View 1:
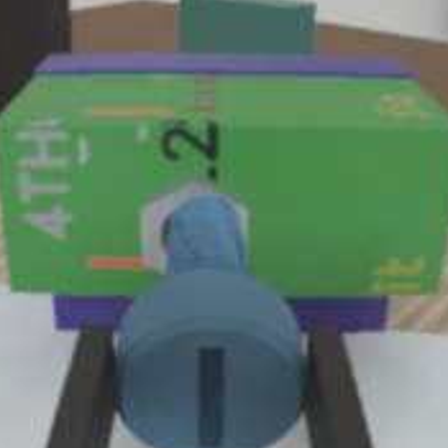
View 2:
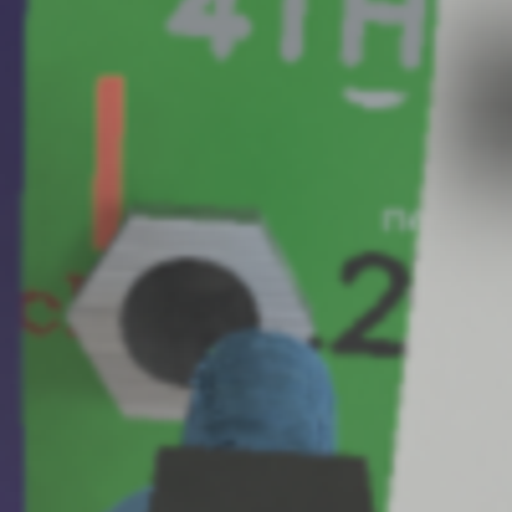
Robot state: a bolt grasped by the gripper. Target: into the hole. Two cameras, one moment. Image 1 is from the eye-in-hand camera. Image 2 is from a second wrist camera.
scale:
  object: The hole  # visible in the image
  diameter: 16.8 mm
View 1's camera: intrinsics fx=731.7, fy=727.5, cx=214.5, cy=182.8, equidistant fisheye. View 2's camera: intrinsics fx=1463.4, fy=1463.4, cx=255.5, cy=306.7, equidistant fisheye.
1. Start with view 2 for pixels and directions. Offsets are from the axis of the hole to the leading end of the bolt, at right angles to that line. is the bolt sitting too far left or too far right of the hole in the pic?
too far right
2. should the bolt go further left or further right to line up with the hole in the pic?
further left
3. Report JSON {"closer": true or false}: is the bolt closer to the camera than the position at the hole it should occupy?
{"closer": false}
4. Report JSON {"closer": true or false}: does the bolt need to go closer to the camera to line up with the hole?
{"closer": true}
